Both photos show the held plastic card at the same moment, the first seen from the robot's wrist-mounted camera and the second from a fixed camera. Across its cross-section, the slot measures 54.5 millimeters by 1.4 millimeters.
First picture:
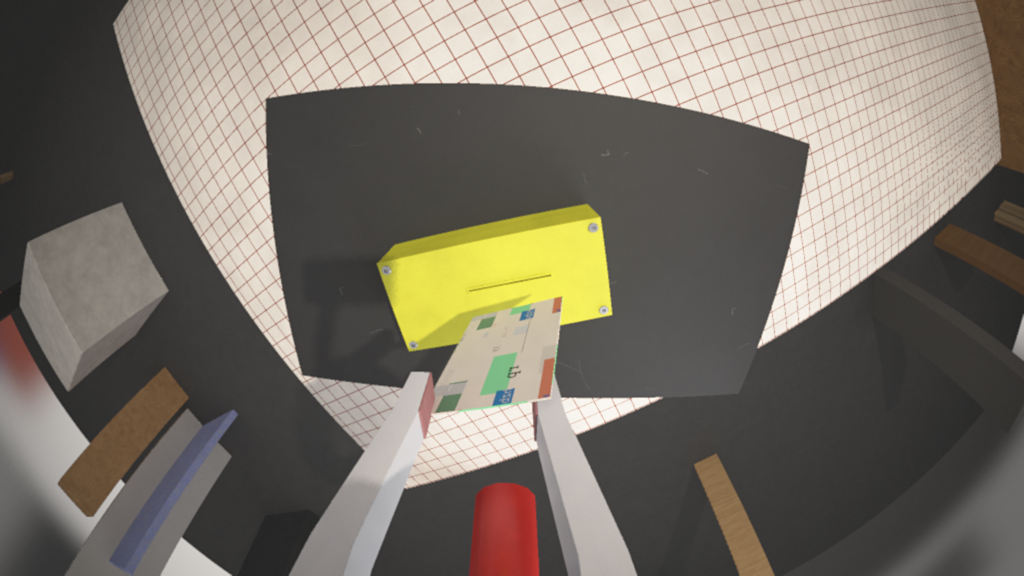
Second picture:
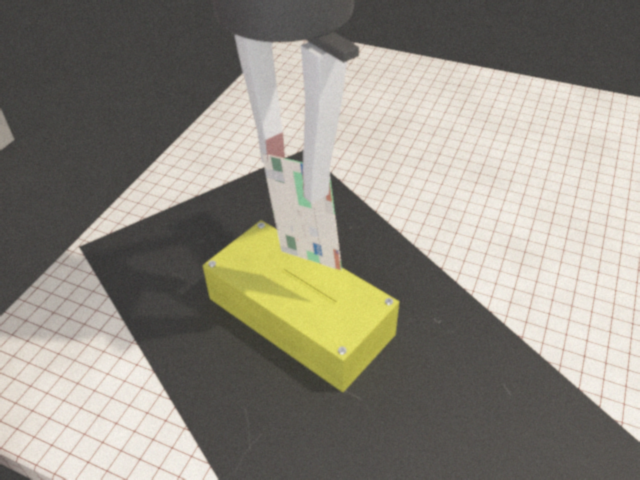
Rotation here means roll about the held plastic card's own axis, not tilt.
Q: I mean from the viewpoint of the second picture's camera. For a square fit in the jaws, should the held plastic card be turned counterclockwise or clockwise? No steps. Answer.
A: Clockwise
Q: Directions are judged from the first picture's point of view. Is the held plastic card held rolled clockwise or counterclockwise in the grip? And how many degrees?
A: Counterclockwise, 19°
